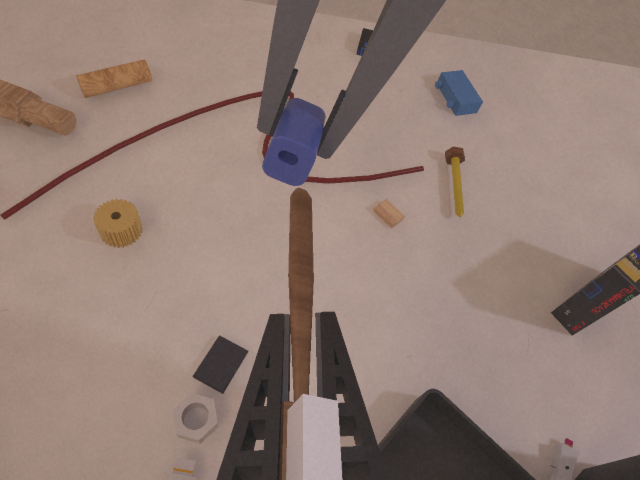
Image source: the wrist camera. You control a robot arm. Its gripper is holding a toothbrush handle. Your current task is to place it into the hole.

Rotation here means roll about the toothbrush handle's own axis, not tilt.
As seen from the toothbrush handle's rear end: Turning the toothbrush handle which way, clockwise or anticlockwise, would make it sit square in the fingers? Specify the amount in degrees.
Anticlockwise, 28°
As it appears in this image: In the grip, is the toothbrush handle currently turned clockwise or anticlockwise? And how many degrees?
Clockwise, 28°
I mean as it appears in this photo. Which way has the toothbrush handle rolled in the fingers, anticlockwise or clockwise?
Clockwise
